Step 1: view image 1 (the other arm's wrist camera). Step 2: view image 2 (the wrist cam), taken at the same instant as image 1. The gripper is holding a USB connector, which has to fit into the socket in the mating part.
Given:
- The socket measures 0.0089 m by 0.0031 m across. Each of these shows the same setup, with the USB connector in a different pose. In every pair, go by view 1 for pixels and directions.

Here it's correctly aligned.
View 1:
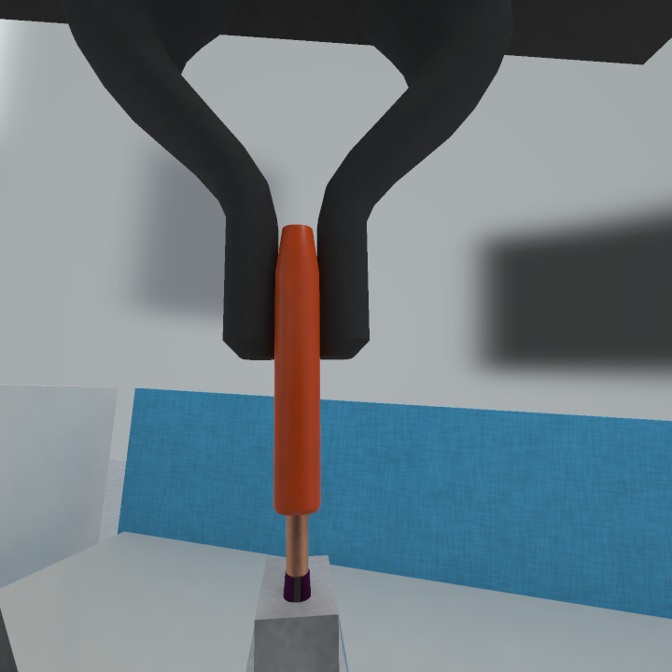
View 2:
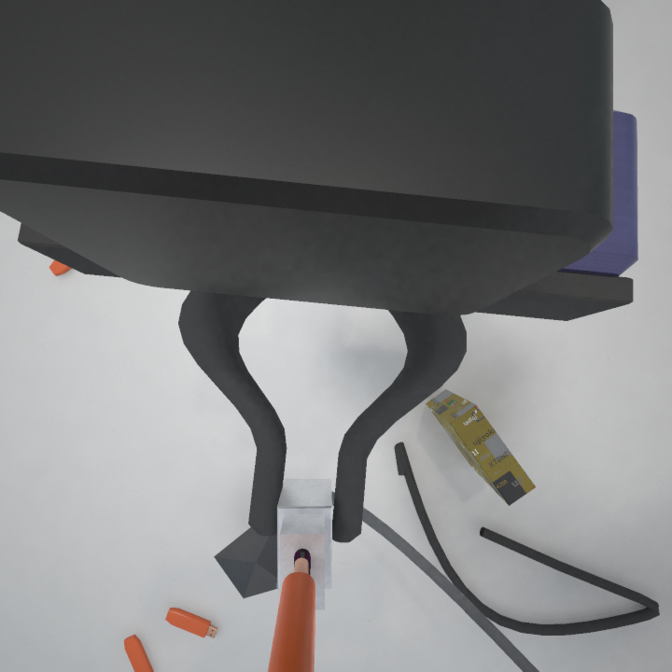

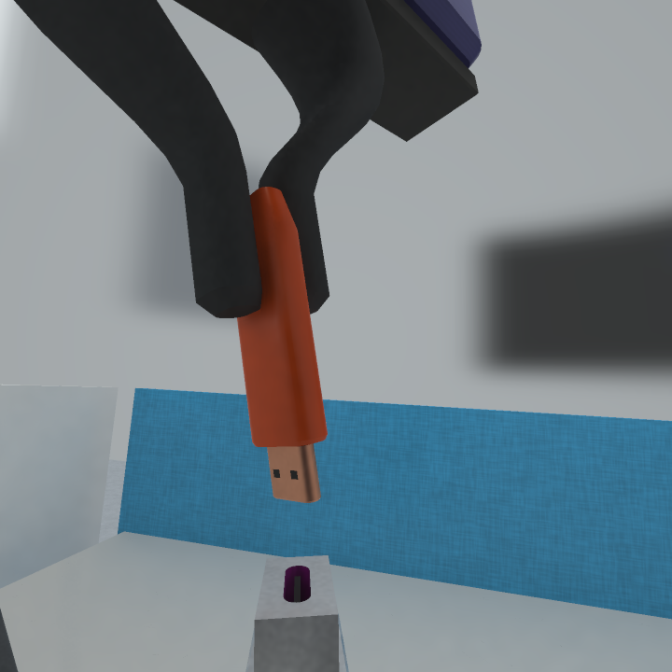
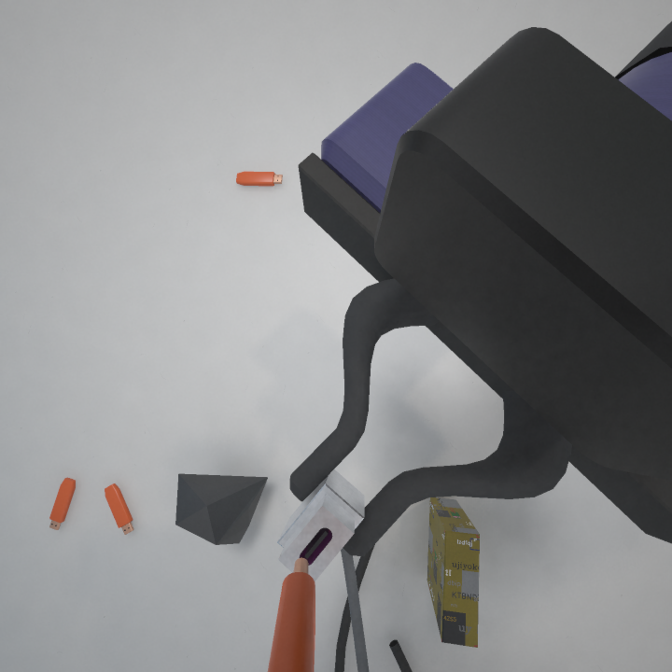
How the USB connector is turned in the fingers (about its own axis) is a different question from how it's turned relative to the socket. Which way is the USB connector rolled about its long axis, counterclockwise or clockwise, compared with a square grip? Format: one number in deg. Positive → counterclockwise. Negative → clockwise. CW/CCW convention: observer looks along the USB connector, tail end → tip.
0

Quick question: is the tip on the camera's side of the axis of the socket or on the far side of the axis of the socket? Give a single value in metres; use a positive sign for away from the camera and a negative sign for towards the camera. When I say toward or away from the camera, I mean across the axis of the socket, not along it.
0.0024

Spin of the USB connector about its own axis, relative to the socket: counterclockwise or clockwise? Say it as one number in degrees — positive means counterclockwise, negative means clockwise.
39

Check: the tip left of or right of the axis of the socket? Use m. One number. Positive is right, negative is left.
-0.0001

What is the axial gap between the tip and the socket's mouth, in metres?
0.0089 m
